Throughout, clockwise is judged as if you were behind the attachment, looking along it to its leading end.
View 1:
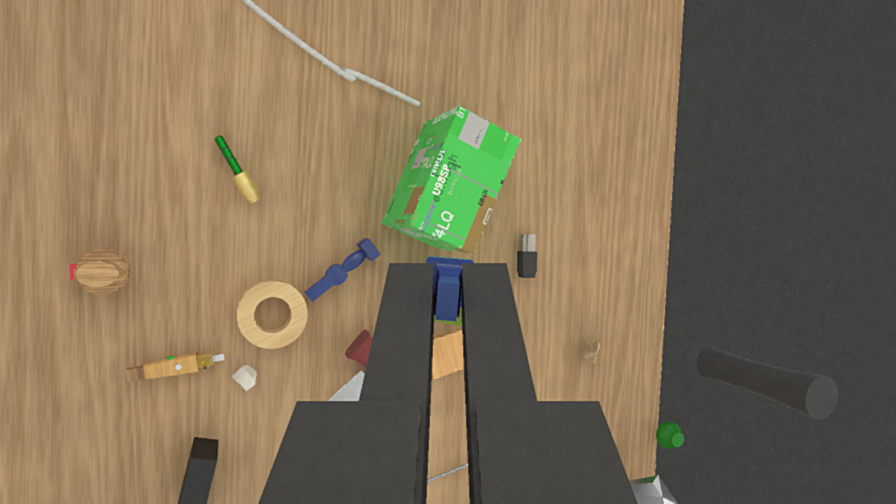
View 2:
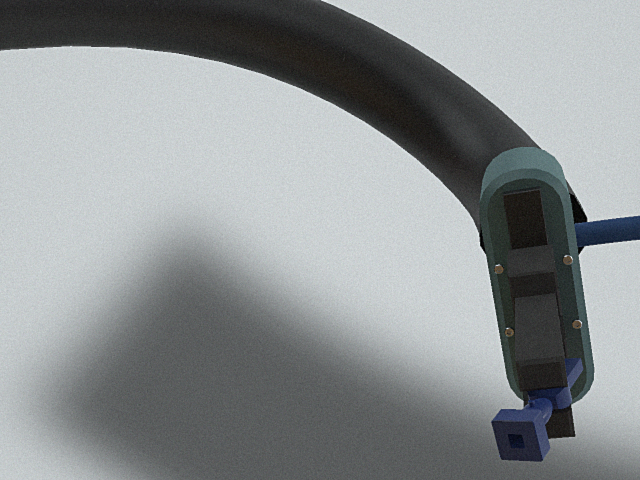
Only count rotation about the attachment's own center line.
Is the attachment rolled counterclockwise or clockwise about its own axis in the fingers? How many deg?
Clockwise, 4°

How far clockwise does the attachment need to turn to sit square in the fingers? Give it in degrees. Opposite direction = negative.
-4
